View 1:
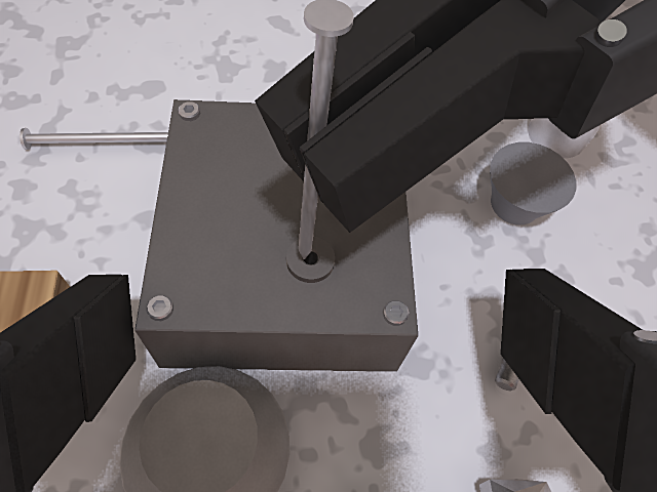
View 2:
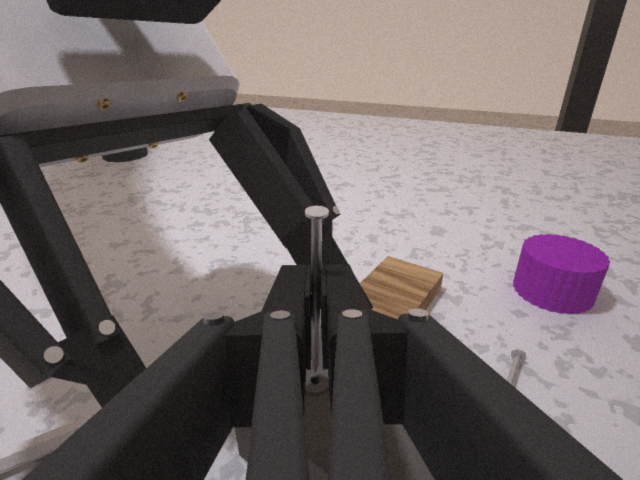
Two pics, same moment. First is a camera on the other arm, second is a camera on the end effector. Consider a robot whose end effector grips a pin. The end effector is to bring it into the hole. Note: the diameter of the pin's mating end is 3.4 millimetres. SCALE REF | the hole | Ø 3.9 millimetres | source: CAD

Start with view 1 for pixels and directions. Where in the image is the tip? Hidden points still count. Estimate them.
(304, 258)
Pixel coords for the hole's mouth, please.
(310, 257)
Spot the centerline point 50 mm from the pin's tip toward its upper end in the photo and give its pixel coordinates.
(318, 120)
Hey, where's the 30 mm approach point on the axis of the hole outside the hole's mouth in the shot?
(316, 192)
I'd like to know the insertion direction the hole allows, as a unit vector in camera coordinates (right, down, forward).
[-0.06, 0.49, 0.87]
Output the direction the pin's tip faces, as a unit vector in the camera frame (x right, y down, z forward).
[-0.08, 0.52, 0.85]
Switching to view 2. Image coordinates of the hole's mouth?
(315, 379)
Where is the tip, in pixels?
(315, 372)
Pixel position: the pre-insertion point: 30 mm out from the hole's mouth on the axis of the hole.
(314, 320)
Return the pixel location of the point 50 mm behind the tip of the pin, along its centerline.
(316, 269)
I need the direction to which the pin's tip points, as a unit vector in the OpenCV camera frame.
[-0.01, 0.85, 0.52]
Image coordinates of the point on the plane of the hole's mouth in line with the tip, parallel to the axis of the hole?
(315, 375)
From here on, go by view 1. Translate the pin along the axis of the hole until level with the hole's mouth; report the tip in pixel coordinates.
(303, 261)
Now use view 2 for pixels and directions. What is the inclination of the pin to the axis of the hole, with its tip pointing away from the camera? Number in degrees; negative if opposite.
2
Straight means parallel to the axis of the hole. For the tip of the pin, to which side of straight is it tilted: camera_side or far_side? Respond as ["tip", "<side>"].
["tip", "far_side"]
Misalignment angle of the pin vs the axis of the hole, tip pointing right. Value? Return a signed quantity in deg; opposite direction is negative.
-1
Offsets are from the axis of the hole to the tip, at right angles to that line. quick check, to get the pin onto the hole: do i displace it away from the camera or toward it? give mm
toward the camera, 2.3 mm
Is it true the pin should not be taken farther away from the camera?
Yes
